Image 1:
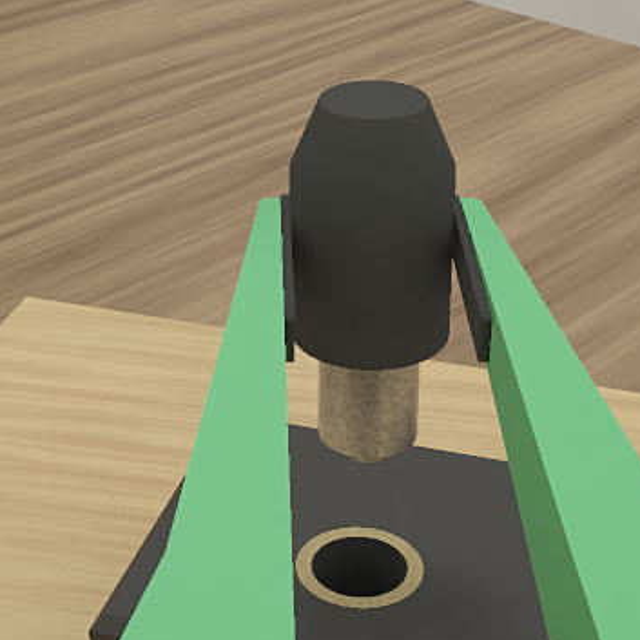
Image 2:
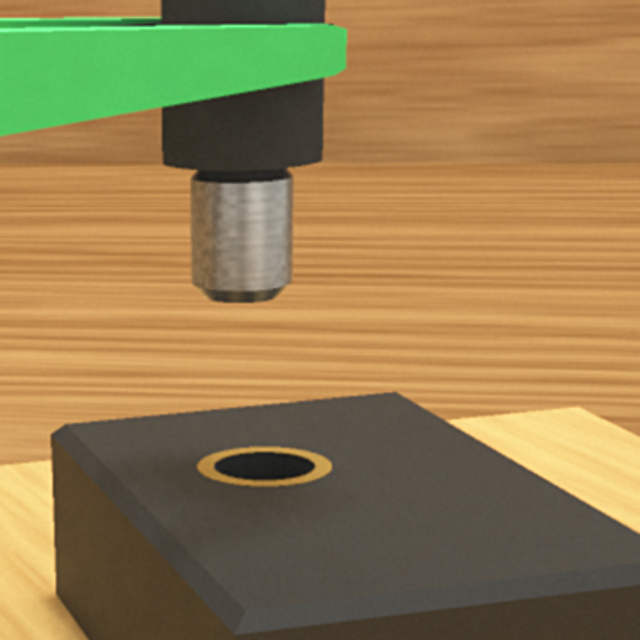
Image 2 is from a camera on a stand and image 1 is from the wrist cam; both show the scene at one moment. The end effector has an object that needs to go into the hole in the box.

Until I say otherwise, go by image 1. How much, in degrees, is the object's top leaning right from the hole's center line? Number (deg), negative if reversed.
-1
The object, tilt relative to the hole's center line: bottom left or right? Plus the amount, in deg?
right, 1 degree
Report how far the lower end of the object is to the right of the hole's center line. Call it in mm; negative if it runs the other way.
0.4
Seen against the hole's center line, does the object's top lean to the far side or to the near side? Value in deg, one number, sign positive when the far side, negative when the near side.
0
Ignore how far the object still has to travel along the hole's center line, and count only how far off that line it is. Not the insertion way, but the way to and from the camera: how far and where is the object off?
3.3 mm too close to the camera
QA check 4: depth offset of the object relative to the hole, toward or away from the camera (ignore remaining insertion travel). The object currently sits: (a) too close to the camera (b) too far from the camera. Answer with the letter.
a
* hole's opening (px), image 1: (359, 566)
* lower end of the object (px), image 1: (367, 443)
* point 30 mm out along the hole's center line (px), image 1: (367, 341)
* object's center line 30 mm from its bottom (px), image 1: (372, 189)
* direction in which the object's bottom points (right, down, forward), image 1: [0.02, 0.90, 0.44]
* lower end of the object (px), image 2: (241, 296)
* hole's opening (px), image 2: (264, 466)
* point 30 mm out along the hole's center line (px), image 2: (267, 189)
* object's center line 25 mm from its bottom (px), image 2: (242, 49)
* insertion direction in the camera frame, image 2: [0.04, 0.93, 0.36]
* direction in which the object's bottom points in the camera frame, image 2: [0.04, 0.94, 0.34]
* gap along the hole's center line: 19.3 mm
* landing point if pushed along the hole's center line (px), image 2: (240, 472)
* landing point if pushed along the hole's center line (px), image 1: (362, 585)
